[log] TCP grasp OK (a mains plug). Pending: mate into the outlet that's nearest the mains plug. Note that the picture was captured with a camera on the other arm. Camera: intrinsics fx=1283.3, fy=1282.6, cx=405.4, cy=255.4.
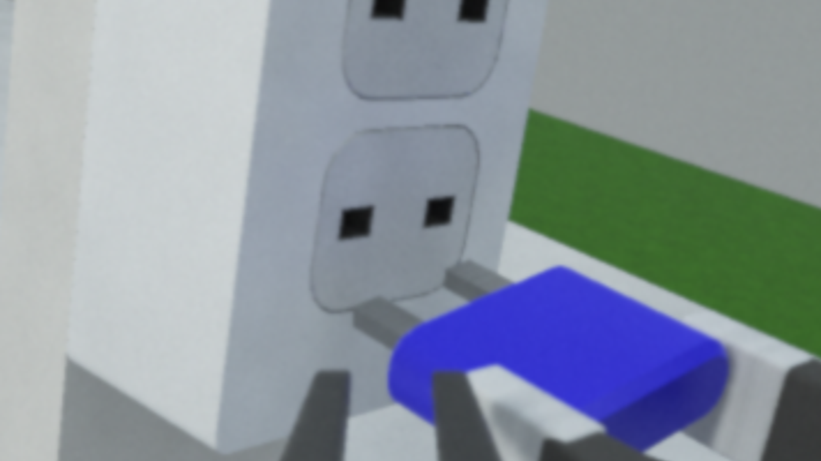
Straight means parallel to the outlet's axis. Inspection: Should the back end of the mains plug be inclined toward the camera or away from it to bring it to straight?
The back end should be inclined 3° away from the camera.
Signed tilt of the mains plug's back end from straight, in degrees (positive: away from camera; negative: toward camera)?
-3°
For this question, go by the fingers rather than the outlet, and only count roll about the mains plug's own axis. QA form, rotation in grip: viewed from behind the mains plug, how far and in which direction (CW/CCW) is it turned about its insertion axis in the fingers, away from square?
11° CCW
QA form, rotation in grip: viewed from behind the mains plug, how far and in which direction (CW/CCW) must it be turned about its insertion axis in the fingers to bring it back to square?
11° CW
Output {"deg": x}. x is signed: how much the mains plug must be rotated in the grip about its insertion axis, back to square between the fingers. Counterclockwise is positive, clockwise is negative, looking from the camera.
{"deg": -11}
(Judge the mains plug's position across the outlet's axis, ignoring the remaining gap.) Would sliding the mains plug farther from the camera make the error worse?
Yes
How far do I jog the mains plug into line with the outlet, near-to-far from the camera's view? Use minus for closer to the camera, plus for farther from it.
-7 mm
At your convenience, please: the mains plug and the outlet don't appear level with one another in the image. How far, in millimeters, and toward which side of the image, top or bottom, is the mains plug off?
Toward the bottom, 11 mm
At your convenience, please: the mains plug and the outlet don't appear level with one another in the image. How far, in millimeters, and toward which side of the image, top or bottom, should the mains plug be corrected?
Toward the top, 11 mm
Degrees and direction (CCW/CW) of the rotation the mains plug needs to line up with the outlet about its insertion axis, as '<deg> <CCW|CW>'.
13 CW
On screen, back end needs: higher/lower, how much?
Higher, 4°
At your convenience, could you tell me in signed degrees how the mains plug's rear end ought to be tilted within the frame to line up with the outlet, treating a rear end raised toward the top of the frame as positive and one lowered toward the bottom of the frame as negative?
+4°
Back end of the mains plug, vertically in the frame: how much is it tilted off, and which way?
4°, down
